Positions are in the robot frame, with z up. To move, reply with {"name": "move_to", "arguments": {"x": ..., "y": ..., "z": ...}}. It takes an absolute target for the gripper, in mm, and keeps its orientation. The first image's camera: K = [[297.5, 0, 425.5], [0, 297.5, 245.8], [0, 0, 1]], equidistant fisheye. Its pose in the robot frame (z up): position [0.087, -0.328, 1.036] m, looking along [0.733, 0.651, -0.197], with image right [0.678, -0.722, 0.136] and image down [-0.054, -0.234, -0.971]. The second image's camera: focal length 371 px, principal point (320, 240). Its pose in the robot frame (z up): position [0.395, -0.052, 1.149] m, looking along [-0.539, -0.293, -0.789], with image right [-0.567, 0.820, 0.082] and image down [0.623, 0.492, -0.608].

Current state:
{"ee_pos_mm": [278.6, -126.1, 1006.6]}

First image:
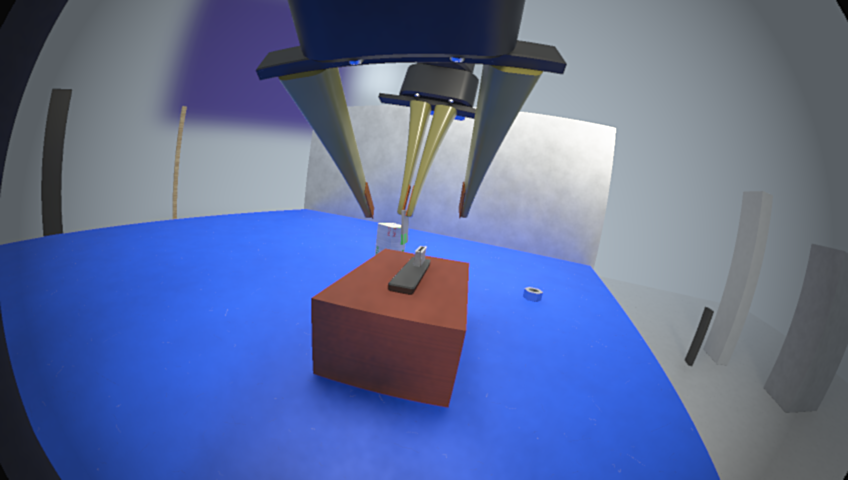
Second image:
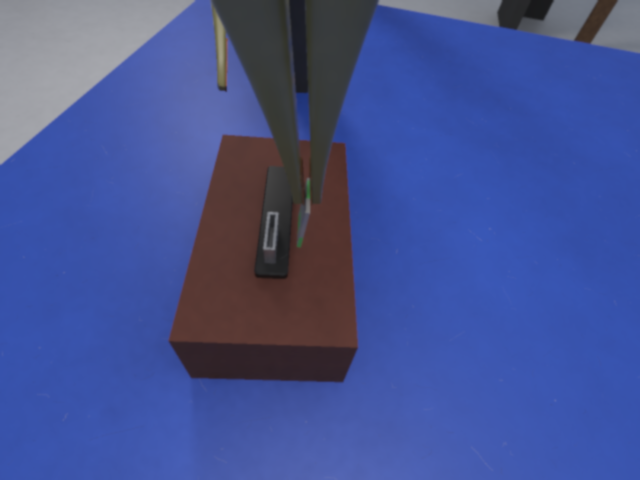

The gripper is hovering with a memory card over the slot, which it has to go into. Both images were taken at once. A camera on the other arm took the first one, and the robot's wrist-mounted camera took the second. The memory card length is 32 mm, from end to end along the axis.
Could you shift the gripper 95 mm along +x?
{"name": "move_to", "arguments": {"x": 373.6, "y": -126.1, "z": 1006.6}}
